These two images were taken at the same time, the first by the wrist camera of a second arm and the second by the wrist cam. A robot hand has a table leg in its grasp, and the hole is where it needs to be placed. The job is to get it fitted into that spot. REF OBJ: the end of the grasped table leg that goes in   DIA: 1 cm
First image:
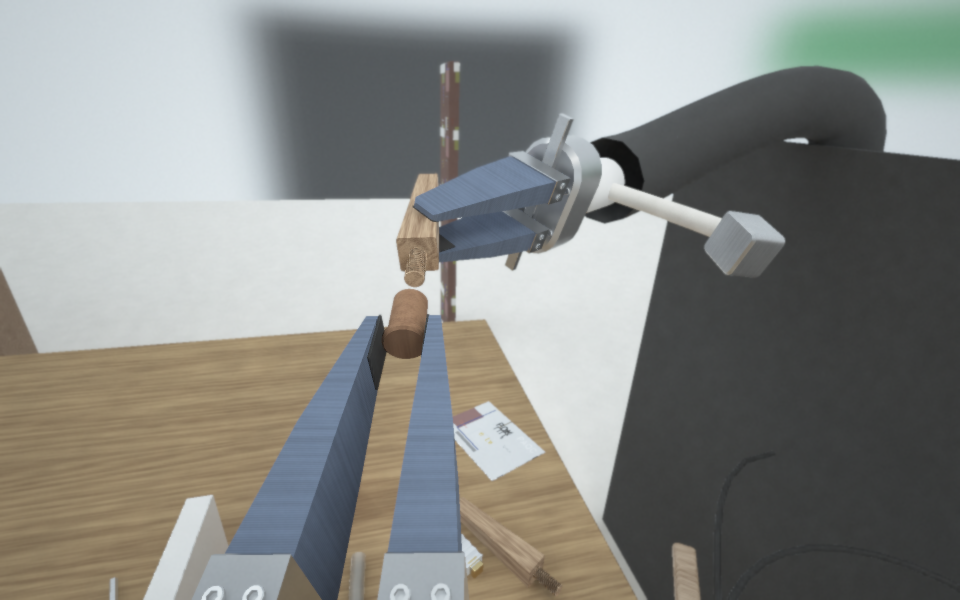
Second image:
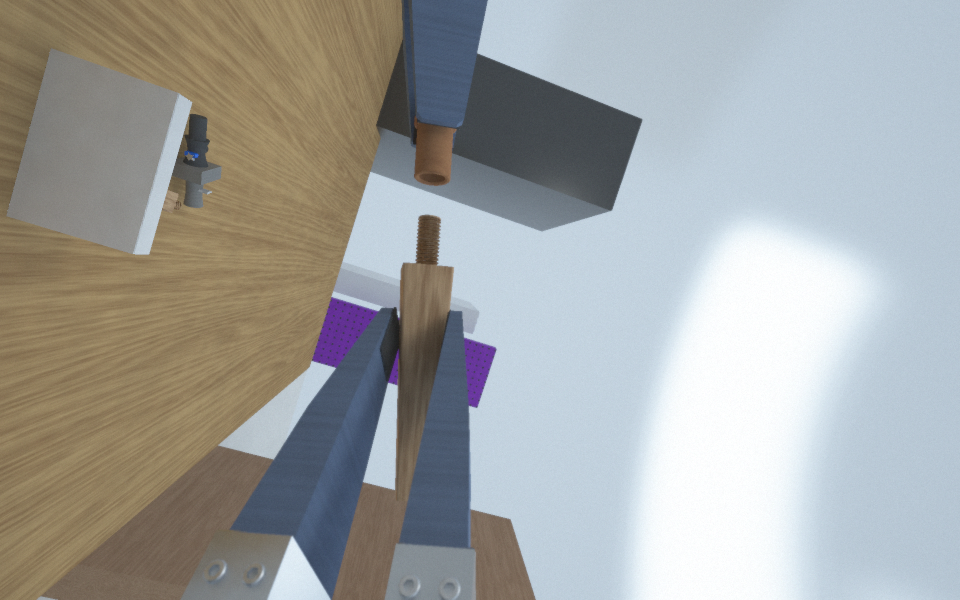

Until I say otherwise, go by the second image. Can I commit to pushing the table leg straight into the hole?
Yes. It's lined up and straight, so guide it straight in.
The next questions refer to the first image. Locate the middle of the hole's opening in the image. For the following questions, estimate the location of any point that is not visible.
(410, 302)
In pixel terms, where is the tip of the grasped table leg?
(414, 279)
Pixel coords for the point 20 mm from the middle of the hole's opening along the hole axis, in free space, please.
(414, 276)
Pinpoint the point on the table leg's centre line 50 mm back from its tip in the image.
(422, 228)
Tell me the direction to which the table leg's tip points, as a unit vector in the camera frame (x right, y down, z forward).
[0.03, 0.62, -0.78]
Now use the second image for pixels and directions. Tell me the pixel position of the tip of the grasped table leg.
(429, 218)
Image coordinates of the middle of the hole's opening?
(432, 179)
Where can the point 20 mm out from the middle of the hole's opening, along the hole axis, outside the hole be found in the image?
(429, 224)
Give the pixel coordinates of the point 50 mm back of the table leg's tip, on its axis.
(422, 336)
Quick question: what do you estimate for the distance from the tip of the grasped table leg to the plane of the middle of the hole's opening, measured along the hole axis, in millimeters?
17 mm
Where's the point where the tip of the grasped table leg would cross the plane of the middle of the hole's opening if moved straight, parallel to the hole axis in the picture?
(432, 179)
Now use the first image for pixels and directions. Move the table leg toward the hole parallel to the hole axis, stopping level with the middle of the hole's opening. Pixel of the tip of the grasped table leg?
(410, 302)
